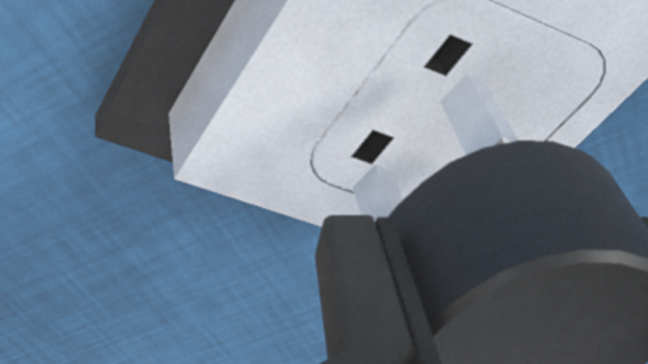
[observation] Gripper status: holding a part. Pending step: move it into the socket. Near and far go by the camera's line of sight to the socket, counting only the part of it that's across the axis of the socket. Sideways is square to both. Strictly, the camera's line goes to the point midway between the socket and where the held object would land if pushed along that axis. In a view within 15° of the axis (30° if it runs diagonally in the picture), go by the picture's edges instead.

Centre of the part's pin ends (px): (455,156)
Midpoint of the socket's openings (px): (451,120)
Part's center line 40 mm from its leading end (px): (541,340)
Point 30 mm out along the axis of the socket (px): (508,237)
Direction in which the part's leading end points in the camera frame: [-0.01, -0.69, 0.73]
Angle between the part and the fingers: 1 degree
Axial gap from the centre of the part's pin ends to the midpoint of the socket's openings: 8.7 mm
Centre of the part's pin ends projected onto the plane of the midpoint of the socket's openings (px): (440,126)
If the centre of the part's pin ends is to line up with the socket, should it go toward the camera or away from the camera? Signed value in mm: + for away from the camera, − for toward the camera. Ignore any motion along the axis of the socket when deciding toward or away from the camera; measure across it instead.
-0.3
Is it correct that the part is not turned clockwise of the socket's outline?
No
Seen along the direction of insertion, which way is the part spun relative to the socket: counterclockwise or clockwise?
It's spun clockwise.
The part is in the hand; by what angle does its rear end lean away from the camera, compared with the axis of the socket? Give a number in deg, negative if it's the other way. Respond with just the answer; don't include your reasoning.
0
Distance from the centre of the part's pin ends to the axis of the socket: 2.0 mm
